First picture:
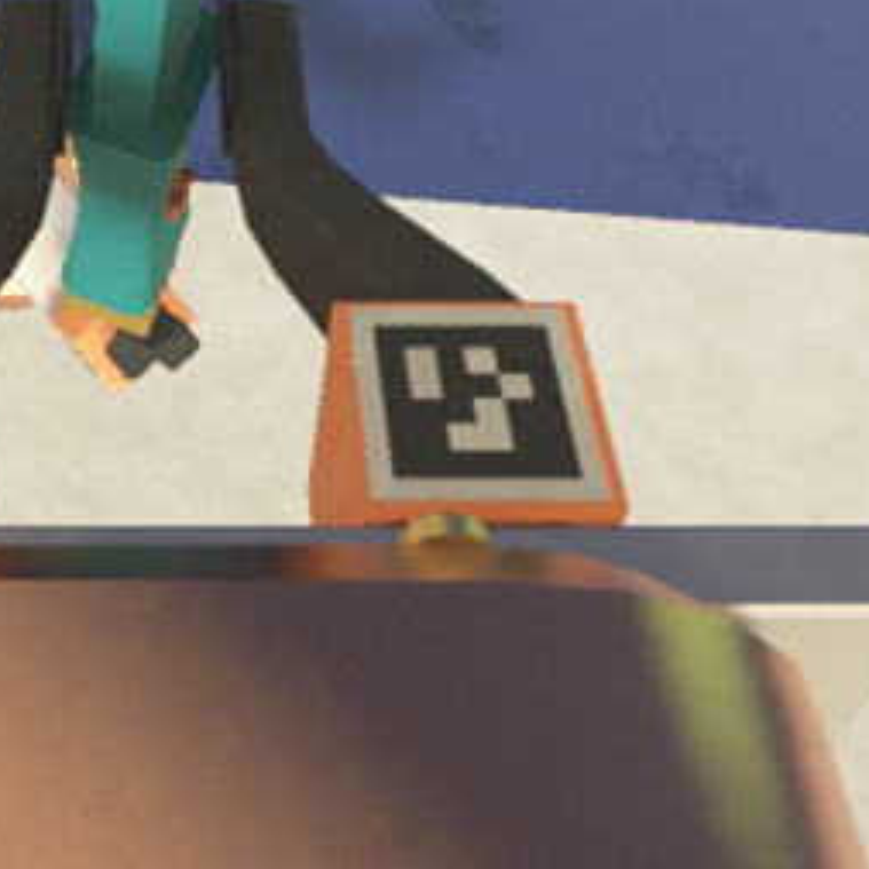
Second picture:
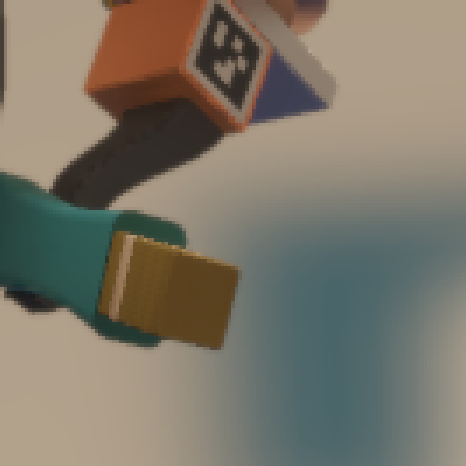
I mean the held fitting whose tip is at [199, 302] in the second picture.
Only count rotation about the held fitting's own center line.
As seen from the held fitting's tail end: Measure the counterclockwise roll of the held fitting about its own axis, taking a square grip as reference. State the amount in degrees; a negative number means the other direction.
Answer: -20.9
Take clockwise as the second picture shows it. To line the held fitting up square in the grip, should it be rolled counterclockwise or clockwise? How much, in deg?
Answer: clockwise, 20.9°
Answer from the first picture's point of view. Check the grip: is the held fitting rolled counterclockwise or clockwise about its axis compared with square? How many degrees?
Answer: clockwise, 20.9°
